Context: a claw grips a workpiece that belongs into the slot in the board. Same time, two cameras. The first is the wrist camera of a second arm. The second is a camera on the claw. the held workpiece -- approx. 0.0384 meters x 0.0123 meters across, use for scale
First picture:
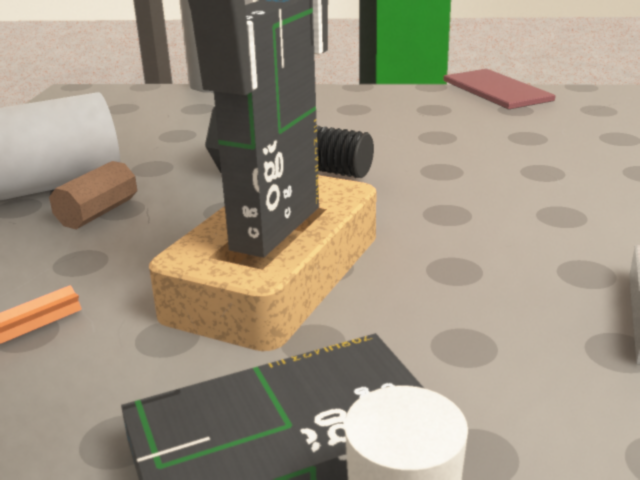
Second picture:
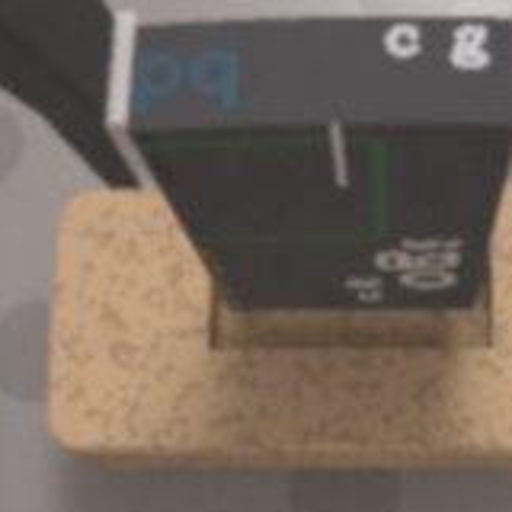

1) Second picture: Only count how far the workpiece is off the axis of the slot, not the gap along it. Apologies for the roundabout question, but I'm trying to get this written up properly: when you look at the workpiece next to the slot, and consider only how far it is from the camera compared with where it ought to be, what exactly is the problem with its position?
It's too far from the camera
